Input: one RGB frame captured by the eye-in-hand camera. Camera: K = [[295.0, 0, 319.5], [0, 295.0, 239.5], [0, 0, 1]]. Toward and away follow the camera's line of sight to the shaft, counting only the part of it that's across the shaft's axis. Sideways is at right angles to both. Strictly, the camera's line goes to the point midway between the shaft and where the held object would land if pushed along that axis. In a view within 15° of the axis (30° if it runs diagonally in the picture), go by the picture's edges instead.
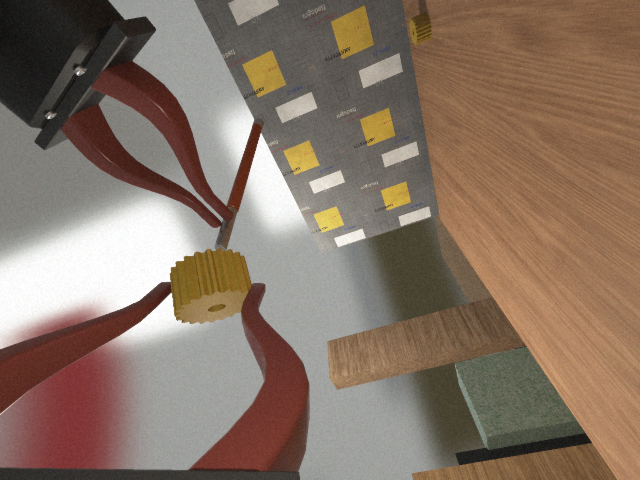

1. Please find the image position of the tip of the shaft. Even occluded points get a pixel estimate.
(220, 248)
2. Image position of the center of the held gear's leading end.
(209, 268)
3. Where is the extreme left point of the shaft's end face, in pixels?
(214, 247)
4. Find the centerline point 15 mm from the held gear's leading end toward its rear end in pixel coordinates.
(214, 297)
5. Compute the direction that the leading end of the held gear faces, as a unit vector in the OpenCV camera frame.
[-0.34, -0.82, 0.47]
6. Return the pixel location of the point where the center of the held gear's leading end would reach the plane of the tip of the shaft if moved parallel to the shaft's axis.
(223, 223)
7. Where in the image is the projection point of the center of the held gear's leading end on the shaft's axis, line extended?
(207, 290)
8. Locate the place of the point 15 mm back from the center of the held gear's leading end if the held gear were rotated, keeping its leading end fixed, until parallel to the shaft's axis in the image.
(200, 297)
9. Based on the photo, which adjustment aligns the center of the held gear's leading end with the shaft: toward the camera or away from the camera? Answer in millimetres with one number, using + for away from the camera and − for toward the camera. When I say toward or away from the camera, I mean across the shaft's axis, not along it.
23.9
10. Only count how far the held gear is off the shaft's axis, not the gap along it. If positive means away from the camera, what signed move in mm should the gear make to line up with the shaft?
+23.9 mm
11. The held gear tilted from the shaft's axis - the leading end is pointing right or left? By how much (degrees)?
23° left
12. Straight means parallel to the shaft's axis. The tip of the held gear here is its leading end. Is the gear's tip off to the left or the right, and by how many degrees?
The left, 23°
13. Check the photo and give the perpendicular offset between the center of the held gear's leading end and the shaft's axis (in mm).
24.0
